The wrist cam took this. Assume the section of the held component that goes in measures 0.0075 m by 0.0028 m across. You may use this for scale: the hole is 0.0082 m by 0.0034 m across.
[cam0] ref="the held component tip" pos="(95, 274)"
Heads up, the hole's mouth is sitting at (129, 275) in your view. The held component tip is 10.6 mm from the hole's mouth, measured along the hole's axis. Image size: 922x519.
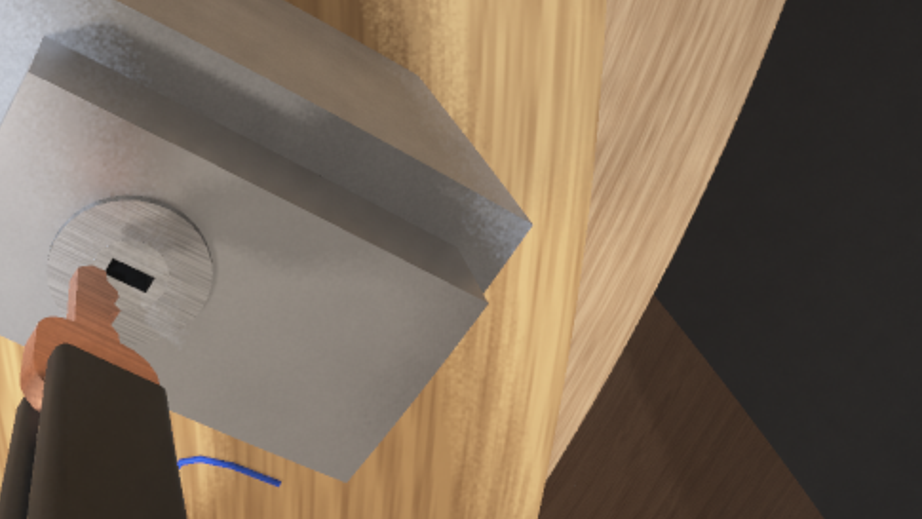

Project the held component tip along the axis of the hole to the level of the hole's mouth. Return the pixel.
(99, 244)

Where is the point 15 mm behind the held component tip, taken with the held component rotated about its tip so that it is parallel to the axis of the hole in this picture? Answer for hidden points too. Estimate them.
(88, 325)

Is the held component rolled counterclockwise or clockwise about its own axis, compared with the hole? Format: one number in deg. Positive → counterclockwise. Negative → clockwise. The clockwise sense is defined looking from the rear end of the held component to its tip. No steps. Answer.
-2

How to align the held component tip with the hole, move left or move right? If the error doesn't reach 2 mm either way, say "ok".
right

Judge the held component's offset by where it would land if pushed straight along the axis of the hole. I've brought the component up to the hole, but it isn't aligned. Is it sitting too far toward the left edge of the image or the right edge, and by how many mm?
The left edge, 6 mm

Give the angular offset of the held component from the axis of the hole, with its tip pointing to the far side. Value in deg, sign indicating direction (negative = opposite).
1

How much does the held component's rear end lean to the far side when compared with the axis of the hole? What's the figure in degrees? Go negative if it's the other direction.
-1

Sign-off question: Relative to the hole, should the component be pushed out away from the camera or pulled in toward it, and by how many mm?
Out away from the camera, 5 mm

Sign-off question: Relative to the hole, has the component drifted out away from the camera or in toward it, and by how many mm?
In toward the camera, 5 mm

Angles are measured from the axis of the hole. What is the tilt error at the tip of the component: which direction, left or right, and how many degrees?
Left, 3°

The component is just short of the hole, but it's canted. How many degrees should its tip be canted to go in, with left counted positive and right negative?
-3°
